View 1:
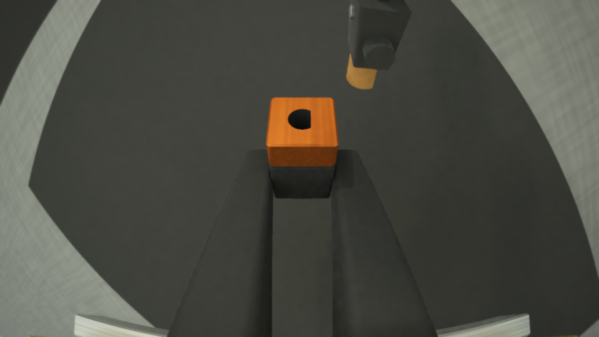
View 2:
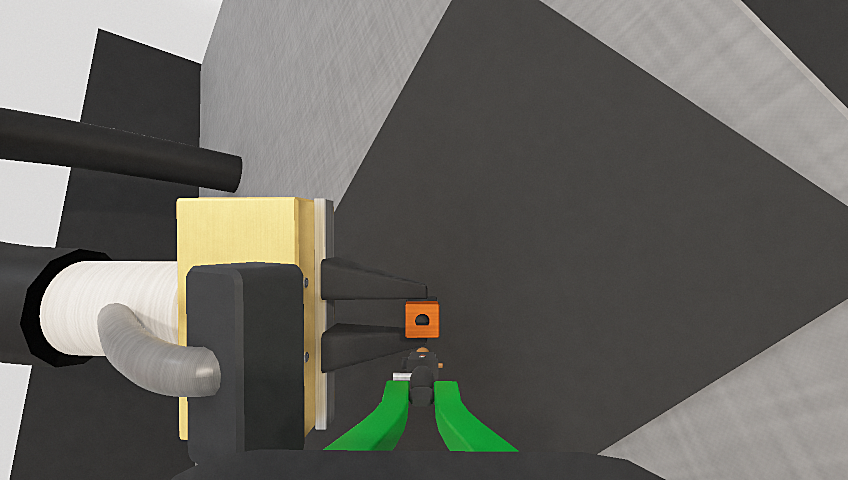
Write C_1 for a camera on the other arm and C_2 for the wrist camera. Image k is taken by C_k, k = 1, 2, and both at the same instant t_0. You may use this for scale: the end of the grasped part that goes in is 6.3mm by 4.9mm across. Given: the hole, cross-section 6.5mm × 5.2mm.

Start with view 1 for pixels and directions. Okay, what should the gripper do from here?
Shift the grasped part 12 mm left and 2 mm to the near side. Then push it straight in.
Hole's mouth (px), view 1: [302, 118]
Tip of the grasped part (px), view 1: [361, 79]
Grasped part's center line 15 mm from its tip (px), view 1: [375, 12]
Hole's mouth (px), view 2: [422, 321]
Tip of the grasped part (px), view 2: [422, 354]
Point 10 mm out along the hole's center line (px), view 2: [422, 326]
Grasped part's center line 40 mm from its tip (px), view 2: [421, 393]
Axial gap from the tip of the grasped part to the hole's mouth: 11 mm
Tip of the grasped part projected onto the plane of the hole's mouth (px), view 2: [422, 347]
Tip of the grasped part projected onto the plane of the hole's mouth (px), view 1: [354, 119]
